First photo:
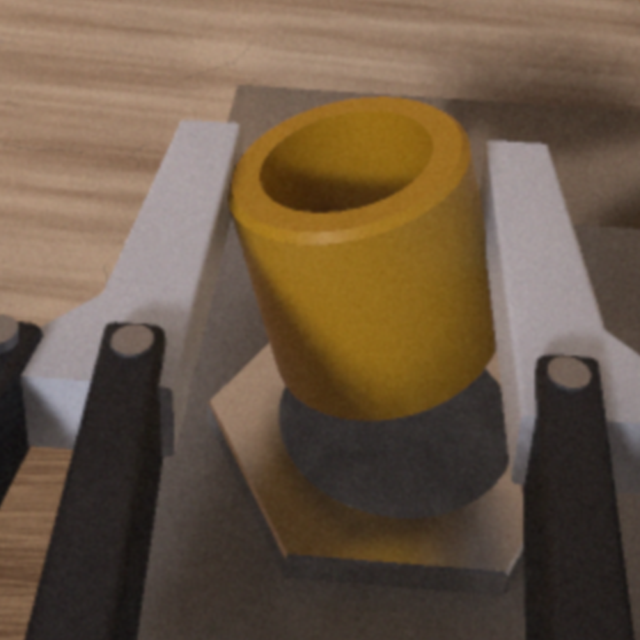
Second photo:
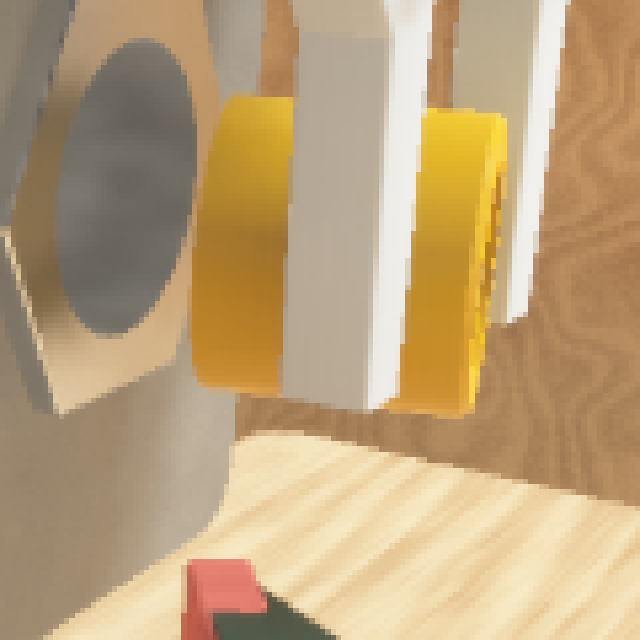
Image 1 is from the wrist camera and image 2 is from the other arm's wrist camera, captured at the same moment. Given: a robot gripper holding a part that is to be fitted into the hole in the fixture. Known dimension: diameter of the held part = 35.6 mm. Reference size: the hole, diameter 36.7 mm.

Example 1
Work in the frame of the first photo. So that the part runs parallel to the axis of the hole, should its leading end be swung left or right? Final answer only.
Left

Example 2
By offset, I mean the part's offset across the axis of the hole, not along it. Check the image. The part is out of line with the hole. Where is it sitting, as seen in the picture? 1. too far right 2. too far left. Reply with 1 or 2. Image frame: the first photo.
2

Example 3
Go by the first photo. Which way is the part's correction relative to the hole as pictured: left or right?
Right

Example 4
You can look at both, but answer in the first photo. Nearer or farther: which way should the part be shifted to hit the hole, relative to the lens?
Nearer

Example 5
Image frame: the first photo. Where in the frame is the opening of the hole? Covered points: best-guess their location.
[396, 414]

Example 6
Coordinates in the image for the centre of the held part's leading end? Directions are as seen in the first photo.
[387, 329]

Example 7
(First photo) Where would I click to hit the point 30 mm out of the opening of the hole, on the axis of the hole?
[410, 258]

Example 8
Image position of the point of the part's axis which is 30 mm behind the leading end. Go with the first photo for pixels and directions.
[348, 168]

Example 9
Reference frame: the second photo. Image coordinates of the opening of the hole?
[130, 190]

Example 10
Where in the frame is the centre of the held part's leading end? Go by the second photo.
[222, 242]

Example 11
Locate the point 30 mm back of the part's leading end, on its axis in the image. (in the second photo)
[472, 266]

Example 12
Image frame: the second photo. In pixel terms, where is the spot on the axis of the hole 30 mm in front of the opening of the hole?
[358, 222]

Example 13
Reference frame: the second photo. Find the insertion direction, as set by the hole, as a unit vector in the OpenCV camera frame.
[-0.84, -0.19, 0.50]

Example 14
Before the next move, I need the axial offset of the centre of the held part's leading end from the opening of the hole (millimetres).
12 mm

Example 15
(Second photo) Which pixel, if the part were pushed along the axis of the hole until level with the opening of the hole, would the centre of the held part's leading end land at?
[137, 229]

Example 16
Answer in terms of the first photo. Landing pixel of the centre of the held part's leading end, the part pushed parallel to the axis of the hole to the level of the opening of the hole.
[382, 387]
